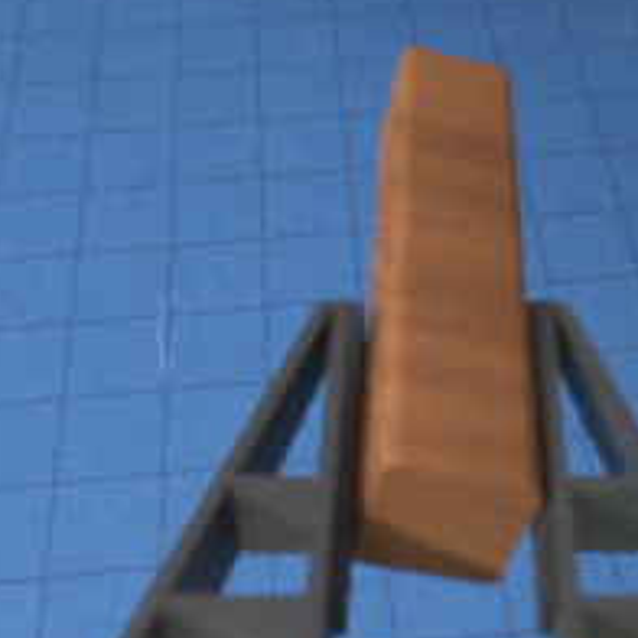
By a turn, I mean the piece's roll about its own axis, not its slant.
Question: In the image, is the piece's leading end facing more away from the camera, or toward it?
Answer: Away
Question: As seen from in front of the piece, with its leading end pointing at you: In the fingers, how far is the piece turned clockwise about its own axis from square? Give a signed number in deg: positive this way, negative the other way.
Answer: -15
